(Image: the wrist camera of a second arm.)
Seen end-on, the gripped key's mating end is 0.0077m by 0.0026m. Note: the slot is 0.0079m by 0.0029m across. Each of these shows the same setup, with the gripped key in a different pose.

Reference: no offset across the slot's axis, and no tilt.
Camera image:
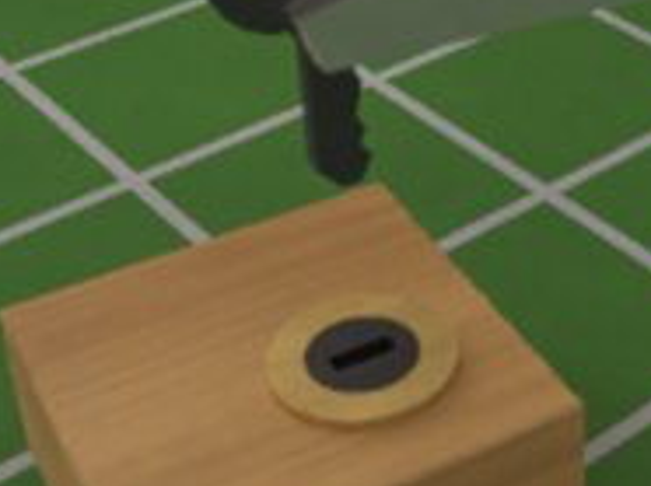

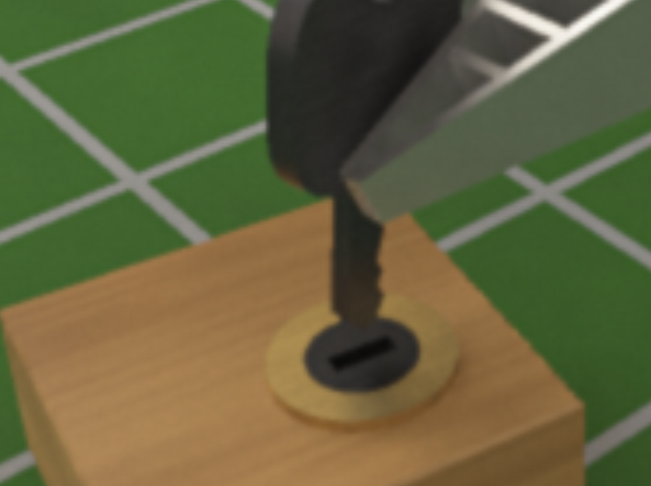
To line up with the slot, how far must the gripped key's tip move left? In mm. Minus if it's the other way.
0
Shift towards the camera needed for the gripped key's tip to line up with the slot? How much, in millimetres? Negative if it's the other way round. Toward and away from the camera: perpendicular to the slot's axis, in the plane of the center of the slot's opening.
0
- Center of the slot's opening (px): (362, 353)
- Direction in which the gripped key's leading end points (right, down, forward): [-0.09, 0.90, 0.43]

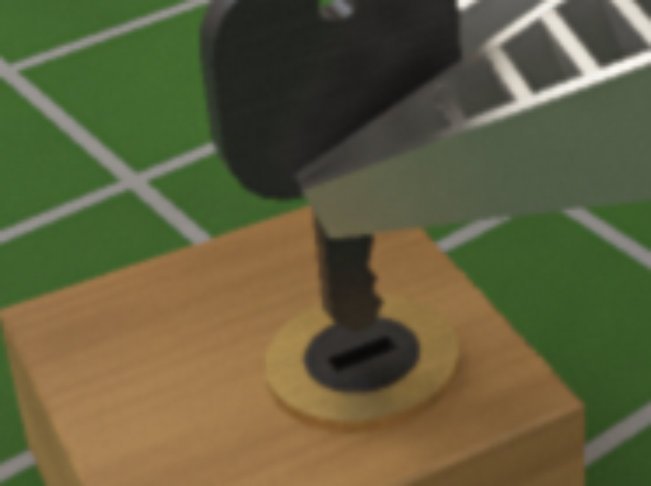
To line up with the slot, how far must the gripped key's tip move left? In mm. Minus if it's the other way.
0
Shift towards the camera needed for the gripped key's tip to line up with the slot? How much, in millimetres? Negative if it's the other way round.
0
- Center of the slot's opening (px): (362, 353)
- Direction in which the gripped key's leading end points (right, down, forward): [0.00, 0.87, 0.48]

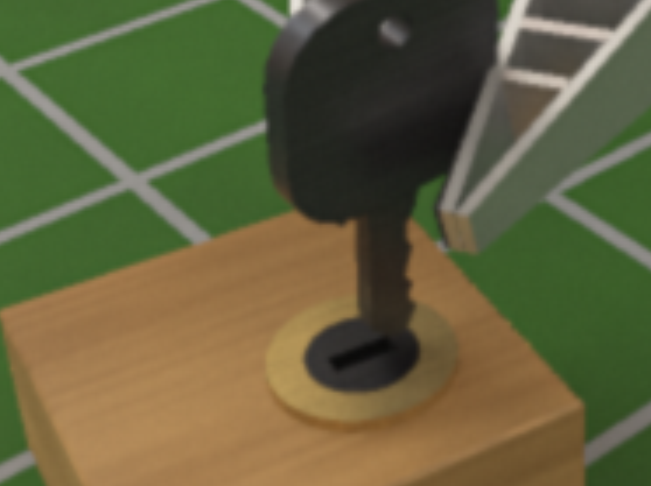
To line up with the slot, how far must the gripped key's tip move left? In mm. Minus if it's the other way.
4
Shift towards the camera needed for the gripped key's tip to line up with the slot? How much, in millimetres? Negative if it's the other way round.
2
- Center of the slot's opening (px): (362, 353)
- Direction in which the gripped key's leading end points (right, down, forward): [-0.05, 0.83, 0.55]

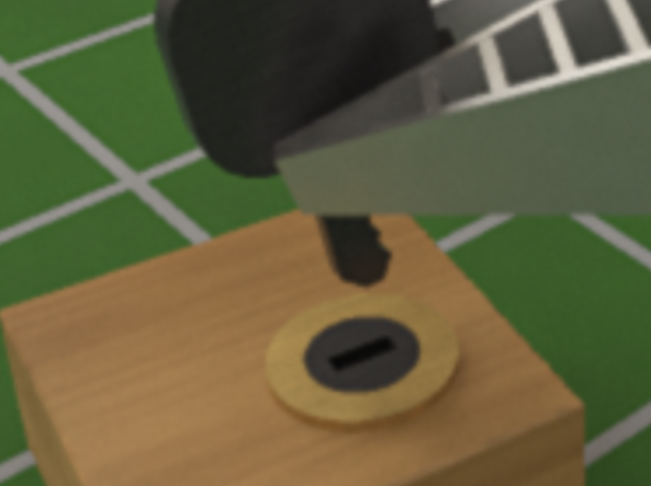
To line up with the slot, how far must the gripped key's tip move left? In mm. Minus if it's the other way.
2
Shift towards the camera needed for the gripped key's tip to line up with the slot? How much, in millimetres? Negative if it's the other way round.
1
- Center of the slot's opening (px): (362, 353)
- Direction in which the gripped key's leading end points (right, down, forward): [0.12, 0.80, 0.58]

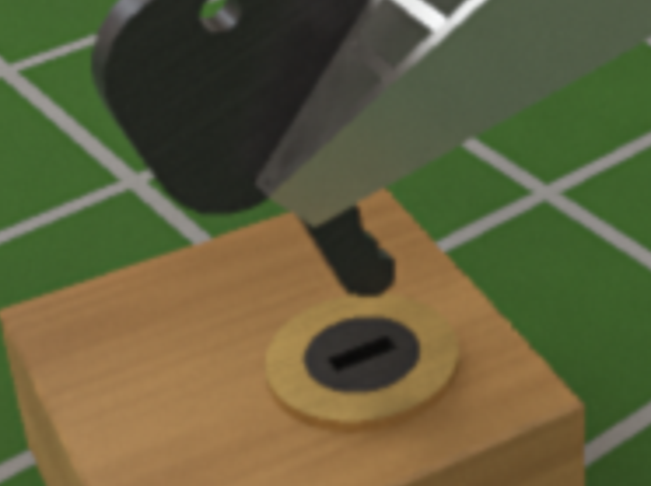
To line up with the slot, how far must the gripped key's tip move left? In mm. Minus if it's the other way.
3
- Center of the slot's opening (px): (362, 353)
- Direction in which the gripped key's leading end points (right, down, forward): [0.31, 0.74, 0.60]
